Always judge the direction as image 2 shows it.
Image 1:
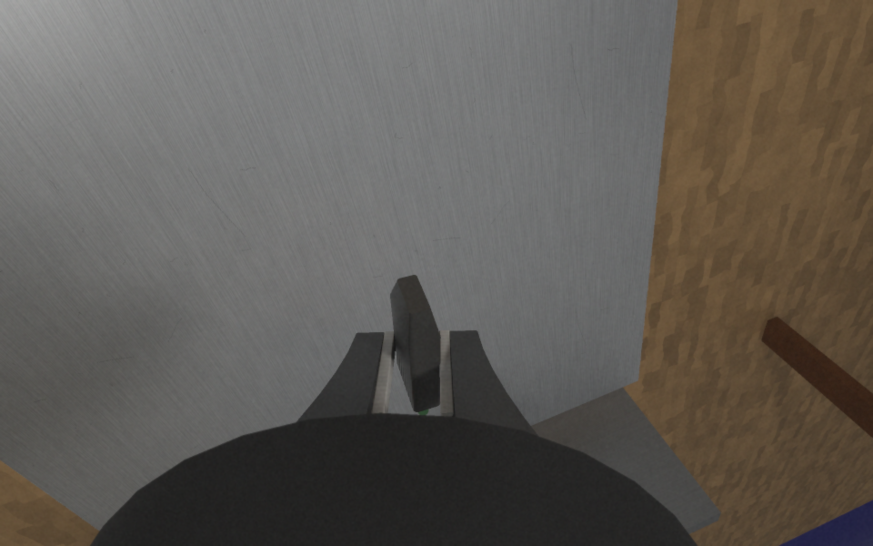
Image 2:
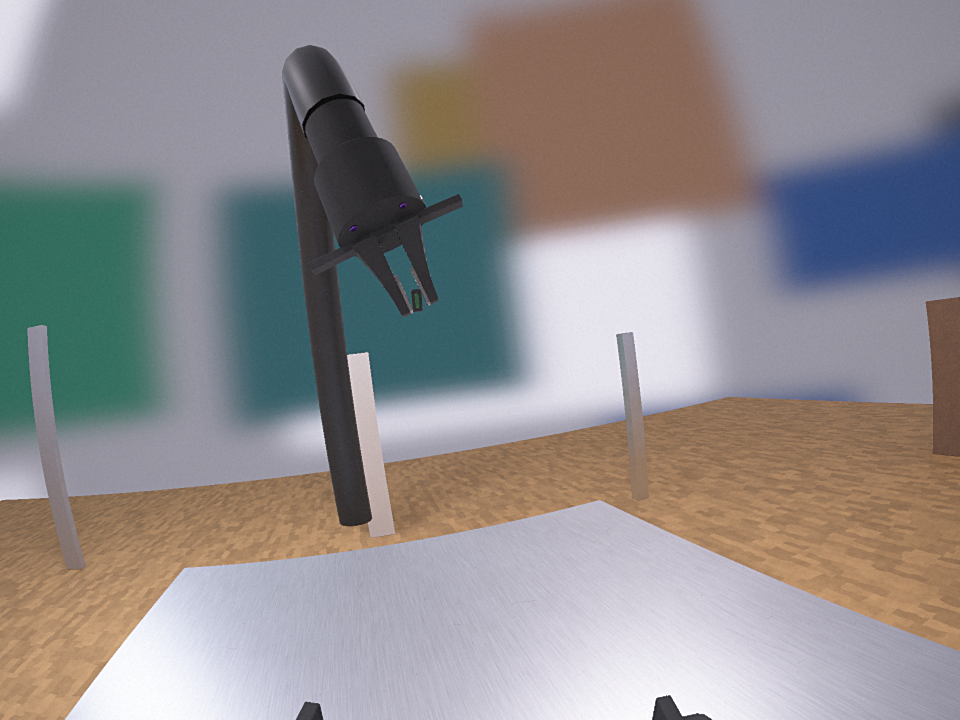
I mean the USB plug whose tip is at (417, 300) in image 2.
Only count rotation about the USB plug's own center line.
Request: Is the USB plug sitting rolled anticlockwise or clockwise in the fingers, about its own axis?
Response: clockwise
